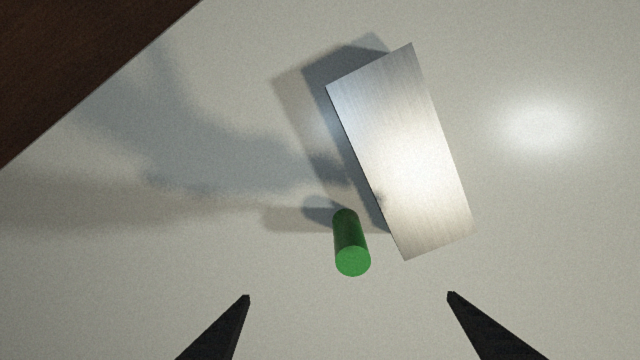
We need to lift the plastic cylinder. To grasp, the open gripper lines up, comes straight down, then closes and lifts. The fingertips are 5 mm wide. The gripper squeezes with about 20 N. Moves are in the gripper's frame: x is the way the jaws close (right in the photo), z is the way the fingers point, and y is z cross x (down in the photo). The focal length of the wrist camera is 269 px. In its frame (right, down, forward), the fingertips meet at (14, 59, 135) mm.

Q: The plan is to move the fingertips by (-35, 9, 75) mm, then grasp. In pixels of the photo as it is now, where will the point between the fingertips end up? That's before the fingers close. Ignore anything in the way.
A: (295, 239)

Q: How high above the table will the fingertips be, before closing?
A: 31 mm

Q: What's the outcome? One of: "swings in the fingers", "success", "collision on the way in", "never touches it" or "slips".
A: collision on the way in

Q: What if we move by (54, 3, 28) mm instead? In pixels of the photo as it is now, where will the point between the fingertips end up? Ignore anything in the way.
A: (433, 266)

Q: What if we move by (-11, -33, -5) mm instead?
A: (325, 246)

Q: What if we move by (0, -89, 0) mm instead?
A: (348, 117)
